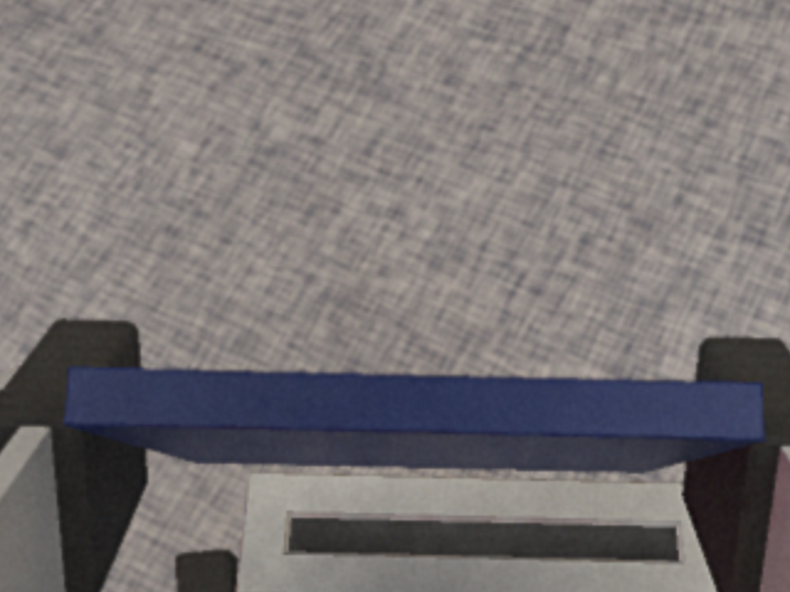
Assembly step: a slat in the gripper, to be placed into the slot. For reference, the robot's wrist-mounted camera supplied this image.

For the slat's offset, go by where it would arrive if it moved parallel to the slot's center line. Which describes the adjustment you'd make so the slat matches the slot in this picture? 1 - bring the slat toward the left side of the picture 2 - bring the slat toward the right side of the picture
2
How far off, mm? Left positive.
8.9 mm
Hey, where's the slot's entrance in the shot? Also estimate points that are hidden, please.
(484, 537)
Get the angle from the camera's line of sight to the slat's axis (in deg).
4
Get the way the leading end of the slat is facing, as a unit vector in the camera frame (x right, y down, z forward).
[-0.01, 0.18, 0.98]
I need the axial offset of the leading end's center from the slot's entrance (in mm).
26.6
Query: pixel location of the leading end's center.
(420, 449)
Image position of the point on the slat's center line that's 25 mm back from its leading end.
(418, 432)
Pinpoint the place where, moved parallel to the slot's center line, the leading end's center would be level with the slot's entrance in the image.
(417, 531)
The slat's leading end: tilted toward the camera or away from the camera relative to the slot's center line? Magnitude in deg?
20 deg away
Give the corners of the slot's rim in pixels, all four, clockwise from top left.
(290, 515), (677, 525), (680, 559), (287, 549)
